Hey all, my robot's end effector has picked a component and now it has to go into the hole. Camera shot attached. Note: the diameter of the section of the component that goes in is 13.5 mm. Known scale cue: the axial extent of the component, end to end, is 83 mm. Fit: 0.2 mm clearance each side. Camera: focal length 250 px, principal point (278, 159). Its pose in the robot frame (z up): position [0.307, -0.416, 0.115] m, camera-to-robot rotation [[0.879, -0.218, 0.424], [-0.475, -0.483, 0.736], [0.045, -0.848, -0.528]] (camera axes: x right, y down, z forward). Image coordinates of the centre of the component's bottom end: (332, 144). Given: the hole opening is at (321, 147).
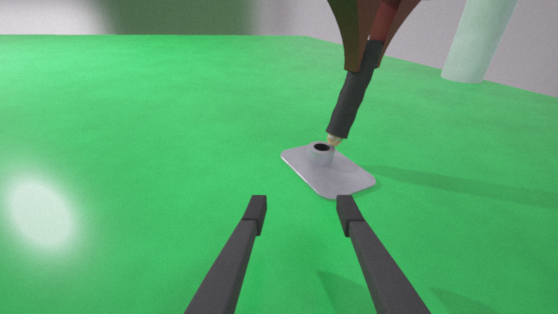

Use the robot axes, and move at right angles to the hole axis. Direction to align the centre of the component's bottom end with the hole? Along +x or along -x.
-x

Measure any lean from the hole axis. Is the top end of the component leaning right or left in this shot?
Right.

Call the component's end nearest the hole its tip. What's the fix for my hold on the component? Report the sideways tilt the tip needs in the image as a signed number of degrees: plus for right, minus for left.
11°

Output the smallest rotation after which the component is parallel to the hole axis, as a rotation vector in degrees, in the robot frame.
[5, -20, 0]

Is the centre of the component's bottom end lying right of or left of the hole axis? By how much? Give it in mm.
right, 8.3 mm

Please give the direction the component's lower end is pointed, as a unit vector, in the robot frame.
[-0.34, -0.08, -0.94]

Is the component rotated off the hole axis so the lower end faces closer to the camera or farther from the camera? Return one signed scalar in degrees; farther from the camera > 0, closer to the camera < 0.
-17

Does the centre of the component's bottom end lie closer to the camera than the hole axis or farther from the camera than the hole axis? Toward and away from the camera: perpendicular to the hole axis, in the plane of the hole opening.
farther

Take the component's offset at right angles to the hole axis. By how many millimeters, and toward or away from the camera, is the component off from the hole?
4.6 mm away from the camera.

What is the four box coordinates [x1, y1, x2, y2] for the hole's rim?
[313, 143, 330, 151]

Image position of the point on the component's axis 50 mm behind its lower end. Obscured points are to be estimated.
(355, 86)

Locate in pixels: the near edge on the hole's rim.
(321, 151)

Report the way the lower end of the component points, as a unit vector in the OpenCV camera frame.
[-0.30, 0.91, 0.29]

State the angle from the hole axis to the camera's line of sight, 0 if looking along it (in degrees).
62 deg

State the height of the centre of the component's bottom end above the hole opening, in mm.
1.5 mm

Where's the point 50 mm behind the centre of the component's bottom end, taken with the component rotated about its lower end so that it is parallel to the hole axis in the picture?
(342, 85)

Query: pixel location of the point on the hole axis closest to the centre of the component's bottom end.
(322, 145)

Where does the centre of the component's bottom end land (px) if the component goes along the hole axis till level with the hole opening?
(332, 146)

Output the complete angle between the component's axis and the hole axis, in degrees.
20 deg
